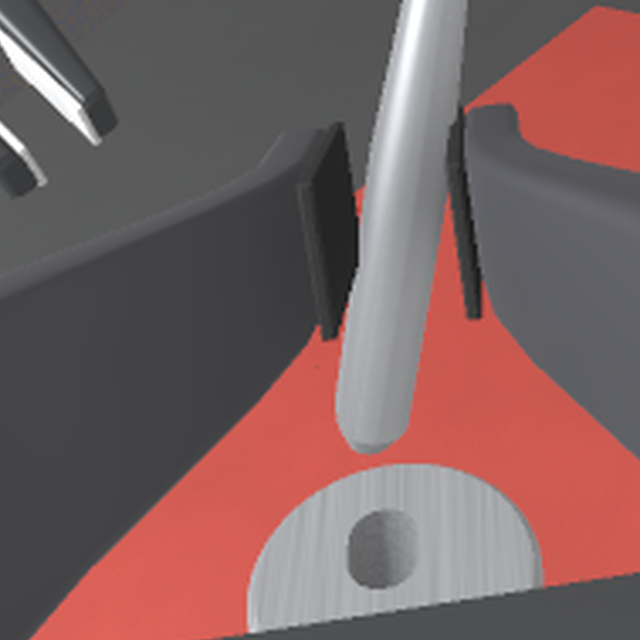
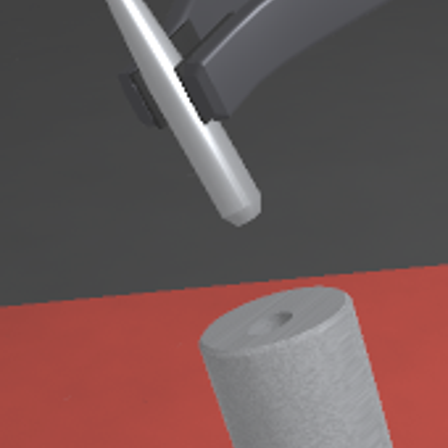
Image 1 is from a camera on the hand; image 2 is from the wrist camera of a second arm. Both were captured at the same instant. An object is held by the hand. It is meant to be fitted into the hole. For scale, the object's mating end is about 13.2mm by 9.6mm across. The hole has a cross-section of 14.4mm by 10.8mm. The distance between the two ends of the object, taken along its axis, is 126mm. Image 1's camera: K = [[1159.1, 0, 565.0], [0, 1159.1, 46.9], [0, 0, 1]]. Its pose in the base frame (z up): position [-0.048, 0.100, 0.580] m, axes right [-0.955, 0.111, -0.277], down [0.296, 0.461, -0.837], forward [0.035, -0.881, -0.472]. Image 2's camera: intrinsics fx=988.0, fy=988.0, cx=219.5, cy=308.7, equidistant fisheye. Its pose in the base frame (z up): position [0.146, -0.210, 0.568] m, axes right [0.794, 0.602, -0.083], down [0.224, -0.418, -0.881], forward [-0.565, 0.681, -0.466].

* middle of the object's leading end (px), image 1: [367, 434]

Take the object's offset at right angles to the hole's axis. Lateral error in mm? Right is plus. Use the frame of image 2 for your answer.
3 mm
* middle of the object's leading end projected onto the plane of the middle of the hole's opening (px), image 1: [382, 573]
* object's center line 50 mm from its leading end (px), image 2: [154, 53]
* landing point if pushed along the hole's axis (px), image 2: [279, 316]

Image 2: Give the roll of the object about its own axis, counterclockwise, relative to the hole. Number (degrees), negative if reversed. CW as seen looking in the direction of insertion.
8
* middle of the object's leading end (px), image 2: [248, 219]

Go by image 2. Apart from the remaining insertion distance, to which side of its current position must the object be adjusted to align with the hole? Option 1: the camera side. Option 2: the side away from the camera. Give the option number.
1

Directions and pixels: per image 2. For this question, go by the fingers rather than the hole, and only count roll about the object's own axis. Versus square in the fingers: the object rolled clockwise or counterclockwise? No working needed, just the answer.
counterclockwise

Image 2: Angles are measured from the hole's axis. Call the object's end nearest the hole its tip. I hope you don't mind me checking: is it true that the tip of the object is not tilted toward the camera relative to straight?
No

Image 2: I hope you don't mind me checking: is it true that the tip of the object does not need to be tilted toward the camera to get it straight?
Yes

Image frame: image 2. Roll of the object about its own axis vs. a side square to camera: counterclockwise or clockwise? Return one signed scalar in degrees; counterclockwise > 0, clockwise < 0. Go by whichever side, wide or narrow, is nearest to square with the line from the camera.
-36
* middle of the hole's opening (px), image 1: [383, 548]

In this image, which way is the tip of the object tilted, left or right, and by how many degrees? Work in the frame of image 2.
Right, 12 degrees

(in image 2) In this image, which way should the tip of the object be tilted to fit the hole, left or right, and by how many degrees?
Left, 12 degrees
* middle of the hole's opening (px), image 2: [270, 323]
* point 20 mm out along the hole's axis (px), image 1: [373, 452]
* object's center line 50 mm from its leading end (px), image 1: [418, 107]
